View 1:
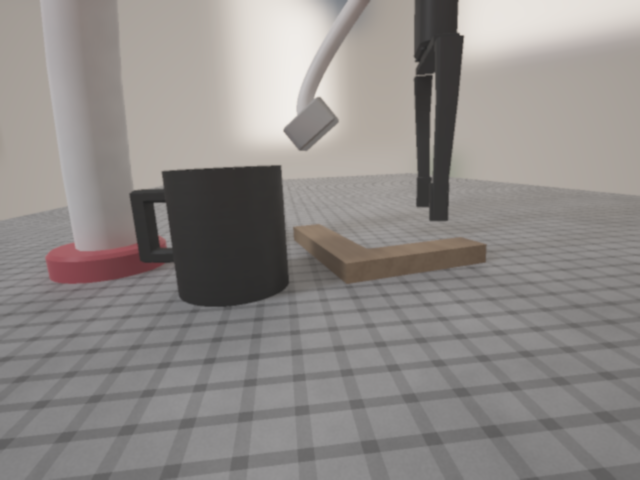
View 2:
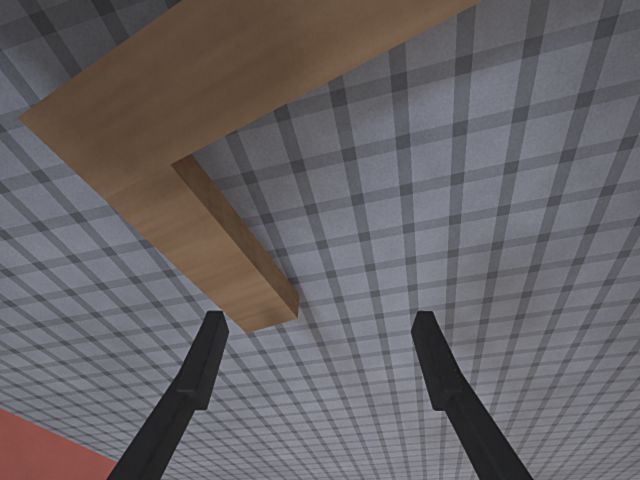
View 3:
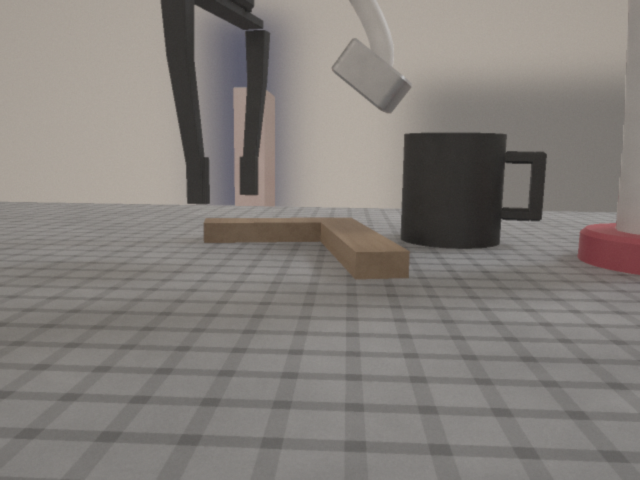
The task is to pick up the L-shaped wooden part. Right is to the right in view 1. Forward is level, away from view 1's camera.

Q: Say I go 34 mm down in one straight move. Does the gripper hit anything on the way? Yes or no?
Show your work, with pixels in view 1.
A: Path of the gripper's tip: (430, 213) to (429, 251)
Height above the table: 34 mm to 0 mm
After 19 mm, a finger hits the L-shaped wooden part at (445, 244).
Answer: Yes
